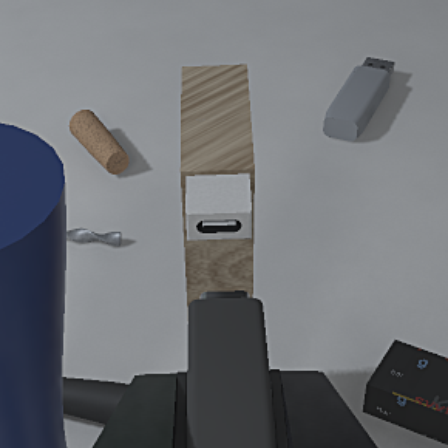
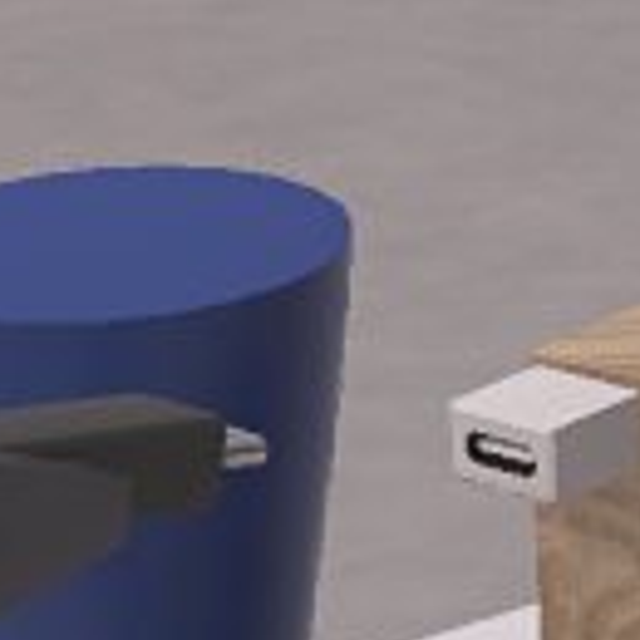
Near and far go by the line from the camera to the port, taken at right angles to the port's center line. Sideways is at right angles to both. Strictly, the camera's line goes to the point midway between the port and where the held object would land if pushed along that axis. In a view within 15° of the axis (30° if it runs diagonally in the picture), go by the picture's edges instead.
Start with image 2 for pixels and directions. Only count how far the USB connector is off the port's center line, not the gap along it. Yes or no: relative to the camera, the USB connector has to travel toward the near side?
No
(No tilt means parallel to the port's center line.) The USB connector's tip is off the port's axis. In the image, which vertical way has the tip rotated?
Down
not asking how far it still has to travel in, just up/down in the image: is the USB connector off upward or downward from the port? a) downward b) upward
b
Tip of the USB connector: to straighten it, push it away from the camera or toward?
Toward
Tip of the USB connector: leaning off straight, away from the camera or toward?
Away
